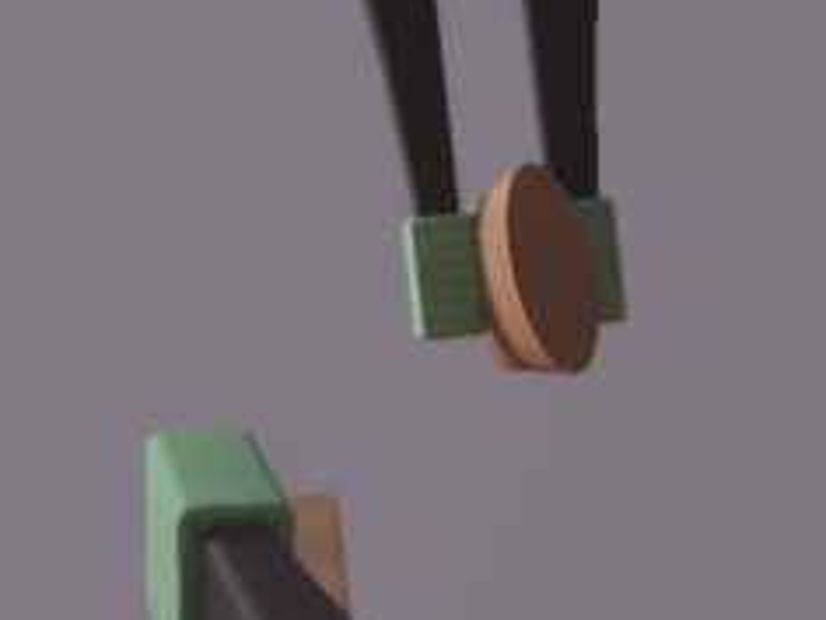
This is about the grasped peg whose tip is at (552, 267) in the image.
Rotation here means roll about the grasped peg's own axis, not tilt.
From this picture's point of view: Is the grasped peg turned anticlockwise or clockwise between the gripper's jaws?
anticlockwise

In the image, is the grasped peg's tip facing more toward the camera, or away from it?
toward
